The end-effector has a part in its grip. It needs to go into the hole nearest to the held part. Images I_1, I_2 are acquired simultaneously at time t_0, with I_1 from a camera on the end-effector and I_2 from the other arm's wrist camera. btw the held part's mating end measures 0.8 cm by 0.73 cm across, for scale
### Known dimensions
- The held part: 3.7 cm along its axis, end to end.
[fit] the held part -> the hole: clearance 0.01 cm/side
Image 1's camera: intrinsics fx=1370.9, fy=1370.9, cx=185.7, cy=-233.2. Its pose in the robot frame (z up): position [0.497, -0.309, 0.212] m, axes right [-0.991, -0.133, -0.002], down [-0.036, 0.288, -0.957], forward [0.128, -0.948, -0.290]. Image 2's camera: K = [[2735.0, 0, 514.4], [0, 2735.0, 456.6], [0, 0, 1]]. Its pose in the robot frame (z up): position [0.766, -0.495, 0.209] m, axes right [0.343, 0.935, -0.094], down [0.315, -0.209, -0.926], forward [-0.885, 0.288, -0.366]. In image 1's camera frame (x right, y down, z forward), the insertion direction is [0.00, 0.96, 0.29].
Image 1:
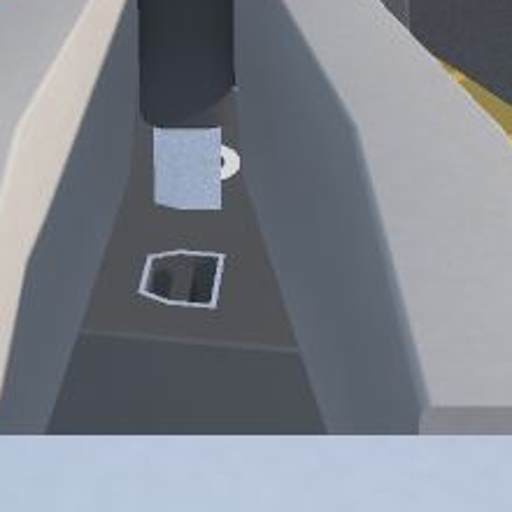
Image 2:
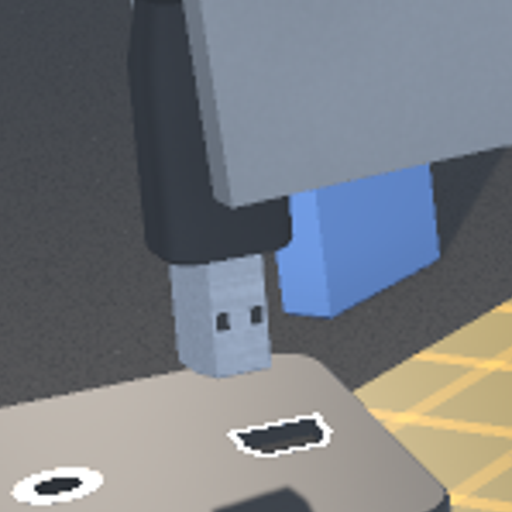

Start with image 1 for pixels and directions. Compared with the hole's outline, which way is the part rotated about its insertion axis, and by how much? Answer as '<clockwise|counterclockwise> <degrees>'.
counterclockwise 7.7

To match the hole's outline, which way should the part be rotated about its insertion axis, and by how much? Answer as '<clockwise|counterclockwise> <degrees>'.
clockwise 7.7

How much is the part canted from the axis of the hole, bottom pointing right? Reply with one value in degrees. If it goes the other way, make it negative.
0.3

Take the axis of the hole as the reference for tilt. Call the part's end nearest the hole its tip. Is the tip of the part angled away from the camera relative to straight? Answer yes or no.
yes

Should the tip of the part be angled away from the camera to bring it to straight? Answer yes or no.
no

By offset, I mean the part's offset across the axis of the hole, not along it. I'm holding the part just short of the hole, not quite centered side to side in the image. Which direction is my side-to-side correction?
Leftward.

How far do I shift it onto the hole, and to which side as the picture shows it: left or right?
0.7 mm to the left

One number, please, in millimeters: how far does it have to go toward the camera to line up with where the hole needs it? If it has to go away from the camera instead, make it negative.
+4.2 mm

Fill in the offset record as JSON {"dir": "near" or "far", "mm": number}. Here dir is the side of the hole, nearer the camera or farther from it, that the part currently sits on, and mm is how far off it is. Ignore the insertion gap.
{"dir": "far", "mm": 4.2}
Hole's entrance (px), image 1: (181, 277)
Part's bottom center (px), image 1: (187, 188)
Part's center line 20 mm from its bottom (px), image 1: (186, 32)
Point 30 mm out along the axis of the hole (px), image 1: (180, 35)
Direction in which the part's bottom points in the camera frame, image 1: [0.01, 0.94, 0.33]
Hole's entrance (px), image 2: (283, 437)
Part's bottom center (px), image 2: (230, 364)
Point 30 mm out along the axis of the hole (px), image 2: (244, 146)
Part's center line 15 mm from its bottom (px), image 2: (217, 217)
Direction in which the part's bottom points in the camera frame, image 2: [0.05, 0.94, 0.35]
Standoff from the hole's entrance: 8.6 mm
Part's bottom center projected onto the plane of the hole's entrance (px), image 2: (242, 445)
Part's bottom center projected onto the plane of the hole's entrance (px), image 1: (187, 253)
